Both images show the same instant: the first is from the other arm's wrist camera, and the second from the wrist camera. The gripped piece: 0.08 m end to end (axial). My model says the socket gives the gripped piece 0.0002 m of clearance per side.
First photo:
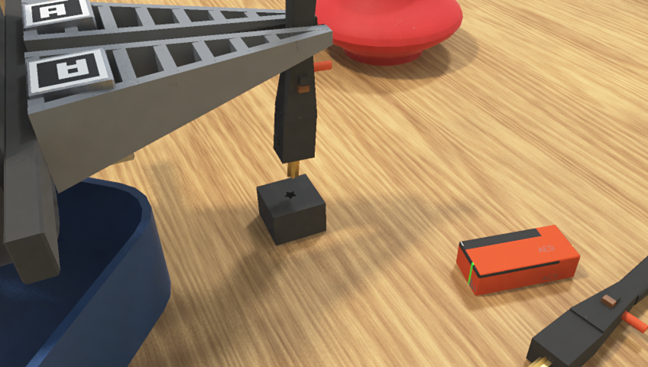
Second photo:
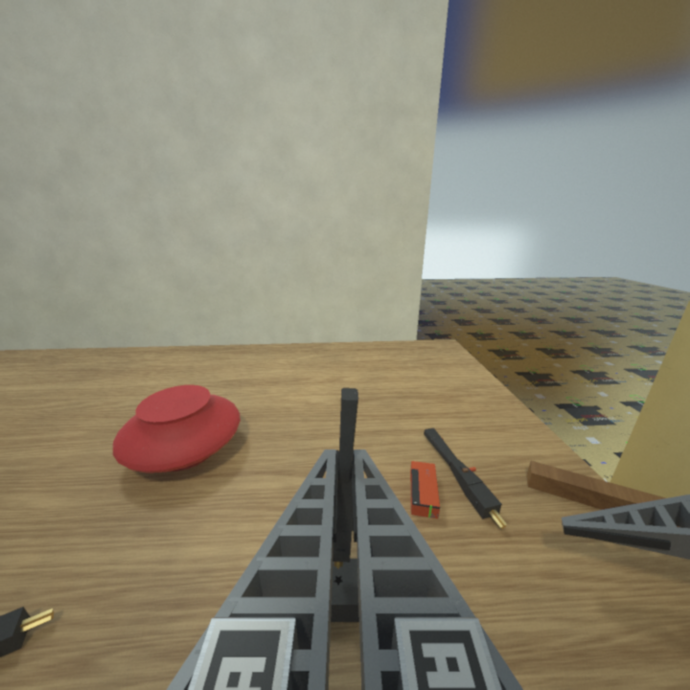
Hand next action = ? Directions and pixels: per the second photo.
Swing the gripped piece's upper end 3° to the left and 4° toward the viewer, pivoting on its lower end. Move the gripped piece 1.4 mm toward the viewer. Then push it straight in.
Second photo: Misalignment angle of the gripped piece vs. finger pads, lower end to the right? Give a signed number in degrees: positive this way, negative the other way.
-3
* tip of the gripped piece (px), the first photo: (292, 175)
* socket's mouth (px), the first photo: (290, 194)
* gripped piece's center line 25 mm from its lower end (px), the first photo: (295, 110)
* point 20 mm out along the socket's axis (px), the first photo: (286, 145)
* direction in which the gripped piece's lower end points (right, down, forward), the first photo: [-0.07, 0.78, 0.63]
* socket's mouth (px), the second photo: (338, 580)
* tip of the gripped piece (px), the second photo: (338, 565)
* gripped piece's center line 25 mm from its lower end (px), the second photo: (341, 519)
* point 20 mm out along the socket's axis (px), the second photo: (338, 548)
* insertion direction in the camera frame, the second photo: [0.00, 0.92, 0.38]
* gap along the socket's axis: 7.6 mm
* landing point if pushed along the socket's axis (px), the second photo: (338, 576)
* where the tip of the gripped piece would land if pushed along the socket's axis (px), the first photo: (294, 193)
